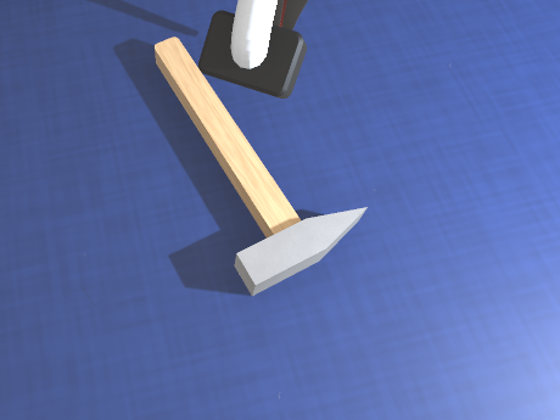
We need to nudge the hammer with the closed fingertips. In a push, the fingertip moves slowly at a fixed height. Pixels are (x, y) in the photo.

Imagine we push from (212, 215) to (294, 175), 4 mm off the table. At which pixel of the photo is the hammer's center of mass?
(283, 234)

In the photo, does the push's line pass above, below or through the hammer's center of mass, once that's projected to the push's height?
Above it

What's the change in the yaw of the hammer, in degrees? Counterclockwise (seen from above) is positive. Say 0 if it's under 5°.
-47
